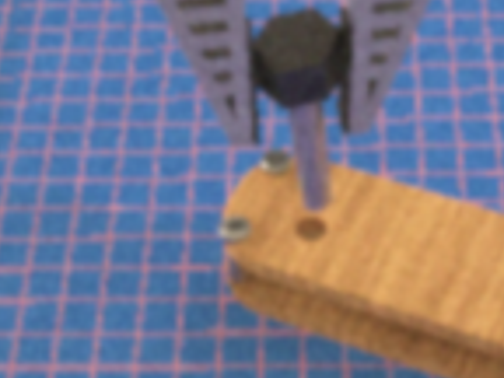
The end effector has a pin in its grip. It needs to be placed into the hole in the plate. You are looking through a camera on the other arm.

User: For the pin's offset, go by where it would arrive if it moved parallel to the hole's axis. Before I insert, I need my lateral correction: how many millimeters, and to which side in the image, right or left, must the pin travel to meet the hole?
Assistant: 1.2 mm, left
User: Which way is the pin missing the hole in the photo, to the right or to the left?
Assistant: It's missing it to the right.
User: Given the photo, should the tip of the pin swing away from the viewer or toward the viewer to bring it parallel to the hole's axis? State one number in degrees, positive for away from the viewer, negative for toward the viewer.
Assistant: -1
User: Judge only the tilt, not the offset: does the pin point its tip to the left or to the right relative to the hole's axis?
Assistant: right
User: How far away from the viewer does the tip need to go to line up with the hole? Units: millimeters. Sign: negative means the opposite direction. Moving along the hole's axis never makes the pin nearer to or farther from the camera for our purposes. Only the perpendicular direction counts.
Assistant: 7.5
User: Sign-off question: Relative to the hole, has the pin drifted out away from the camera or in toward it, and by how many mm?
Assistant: In toward the camera, 7.5 mm
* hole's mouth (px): [311, 229]
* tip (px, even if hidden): [318, 201]
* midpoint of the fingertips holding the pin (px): [298, 126]
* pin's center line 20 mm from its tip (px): [307, 120]
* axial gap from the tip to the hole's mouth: 16.2 mm
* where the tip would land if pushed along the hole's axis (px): [317, 257]
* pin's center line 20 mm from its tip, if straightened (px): [319, 118]
